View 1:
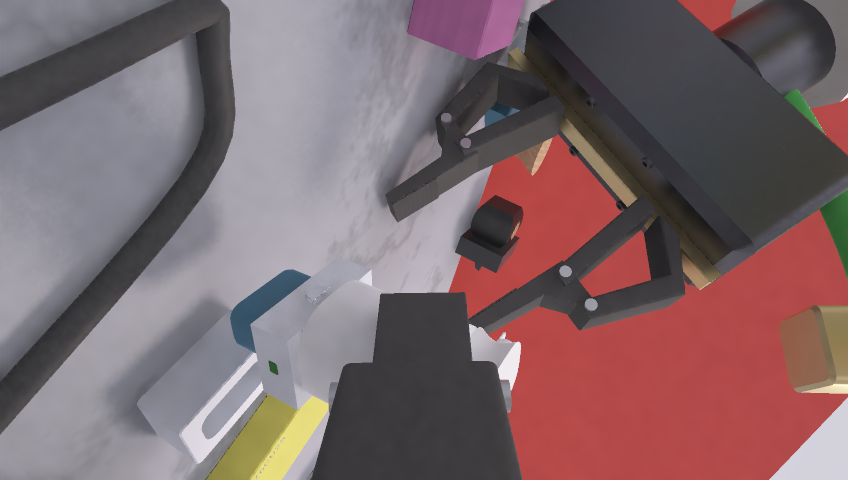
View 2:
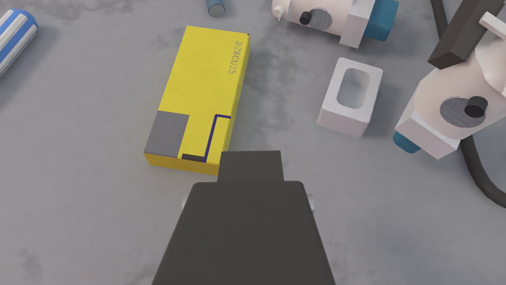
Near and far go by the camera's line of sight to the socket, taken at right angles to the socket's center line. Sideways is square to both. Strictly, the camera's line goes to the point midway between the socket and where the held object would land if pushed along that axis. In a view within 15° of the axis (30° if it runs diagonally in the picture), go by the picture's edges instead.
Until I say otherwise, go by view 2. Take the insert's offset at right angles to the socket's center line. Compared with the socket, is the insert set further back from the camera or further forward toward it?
Further forward
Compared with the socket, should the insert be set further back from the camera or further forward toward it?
Further back
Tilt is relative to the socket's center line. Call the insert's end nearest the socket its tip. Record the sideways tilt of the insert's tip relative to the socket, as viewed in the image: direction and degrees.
Left, 12°
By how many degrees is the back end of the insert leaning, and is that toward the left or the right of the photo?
12°, toward the right.
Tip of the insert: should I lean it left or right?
Right.
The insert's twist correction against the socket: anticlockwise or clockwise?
The twist correction is anticlockwise.
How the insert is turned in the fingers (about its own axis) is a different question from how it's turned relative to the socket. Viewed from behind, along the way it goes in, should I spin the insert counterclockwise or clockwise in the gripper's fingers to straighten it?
counterclockwise
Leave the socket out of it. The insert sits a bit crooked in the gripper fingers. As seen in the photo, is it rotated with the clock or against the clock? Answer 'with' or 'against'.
with
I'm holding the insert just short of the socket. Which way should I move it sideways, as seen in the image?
Left.
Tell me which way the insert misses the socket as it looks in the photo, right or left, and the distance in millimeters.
Right, 33 millimeters
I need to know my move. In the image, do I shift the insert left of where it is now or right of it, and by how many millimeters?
Left of it, 33 mm
